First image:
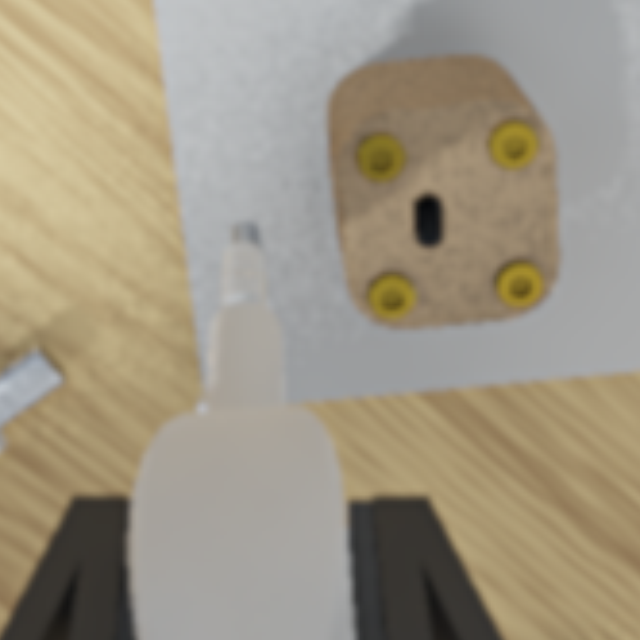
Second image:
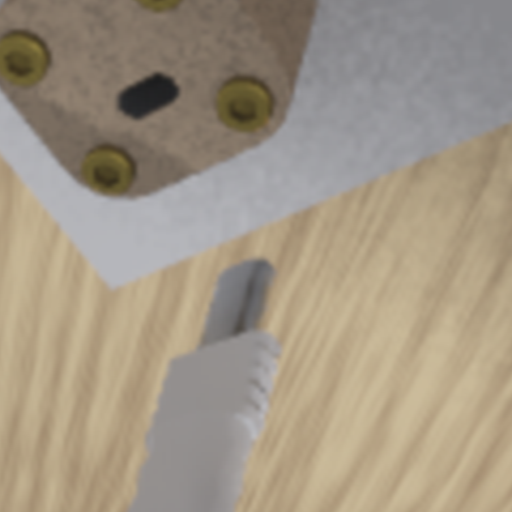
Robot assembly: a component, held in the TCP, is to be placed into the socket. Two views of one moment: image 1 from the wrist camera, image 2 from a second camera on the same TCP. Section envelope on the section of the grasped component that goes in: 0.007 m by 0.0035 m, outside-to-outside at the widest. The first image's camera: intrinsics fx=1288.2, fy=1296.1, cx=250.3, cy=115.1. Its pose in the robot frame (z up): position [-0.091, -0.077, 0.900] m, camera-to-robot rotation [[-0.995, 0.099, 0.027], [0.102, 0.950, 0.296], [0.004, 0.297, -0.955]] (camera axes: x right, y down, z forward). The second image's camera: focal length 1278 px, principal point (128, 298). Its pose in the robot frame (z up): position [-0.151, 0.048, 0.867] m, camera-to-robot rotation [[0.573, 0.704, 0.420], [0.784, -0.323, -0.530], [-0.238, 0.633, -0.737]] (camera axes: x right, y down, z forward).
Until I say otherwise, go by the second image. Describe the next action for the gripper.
Move the component 16.6 mm left and 15.2 mm closer to the camera. Then guide it straight in.
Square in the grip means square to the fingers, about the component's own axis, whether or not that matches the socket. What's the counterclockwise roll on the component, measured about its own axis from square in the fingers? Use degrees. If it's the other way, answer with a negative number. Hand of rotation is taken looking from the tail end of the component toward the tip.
5
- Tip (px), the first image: (246, 246)
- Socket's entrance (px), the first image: (429, 220)
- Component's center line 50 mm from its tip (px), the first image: (247, 483)
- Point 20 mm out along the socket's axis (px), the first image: (454, 290)
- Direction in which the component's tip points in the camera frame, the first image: [0.00, -0.30, 0.95]
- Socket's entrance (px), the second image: (147, 96)
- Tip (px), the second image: (246, 273)
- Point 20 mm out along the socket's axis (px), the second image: (99, 204)
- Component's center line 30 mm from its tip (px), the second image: (193, 469)
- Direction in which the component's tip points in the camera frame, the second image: [0.24, -0.63, 0.74]
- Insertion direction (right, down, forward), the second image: [0.24, -0.63, 0.74]
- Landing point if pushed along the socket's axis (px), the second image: (253, 250)
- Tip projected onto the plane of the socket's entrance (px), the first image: (246, 232)
